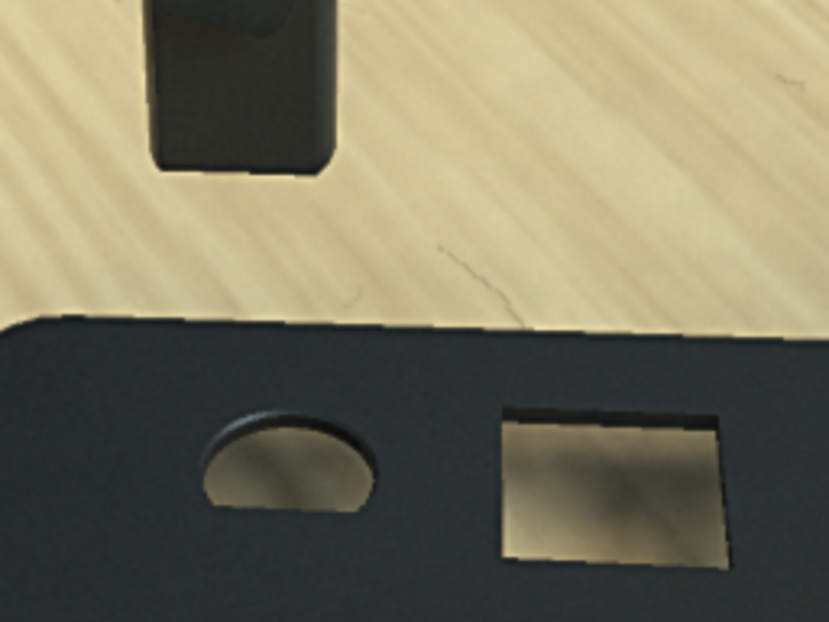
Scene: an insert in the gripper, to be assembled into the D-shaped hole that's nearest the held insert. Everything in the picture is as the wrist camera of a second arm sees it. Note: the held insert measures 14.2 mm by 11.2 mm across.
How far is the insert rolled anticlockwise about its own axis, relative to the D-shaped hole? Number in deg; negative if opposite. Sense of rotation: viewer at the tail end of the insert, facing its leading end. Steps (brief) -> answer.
Across its leading end, its midline runs from [150, 138] to [336, 144]
Matched to the D-shaped hole, that would run from [149, 139] to [336, 143]
So it's rolled about 1° clockwise
=> -1
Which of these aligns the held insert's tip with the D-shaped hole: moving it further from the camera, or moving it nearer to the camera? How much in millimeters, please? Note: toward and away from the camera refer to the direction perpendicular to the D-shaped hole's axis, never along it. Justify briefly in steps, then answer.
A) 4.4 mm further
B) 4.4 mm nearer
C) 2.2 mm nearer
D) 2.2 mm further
Leading end at [242, 141], D-shaped hole at [287, 470]
Gap along the axis ≈ 37.0 mm
Pushed straight in, it lands at [250, 488]
Its miss has a component of 17.7 px nearer to the camera
Scale that way ≈ 8.17 px/mm
Offset = 17.7 / 8.17 = 2.2 mm
=> D
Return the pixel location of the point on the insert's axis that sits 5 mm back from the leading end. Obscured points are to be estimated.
[241, 87]
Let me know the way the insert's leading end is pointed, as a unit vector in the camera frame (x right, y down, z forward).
[0.09, 0.75, 0.66]
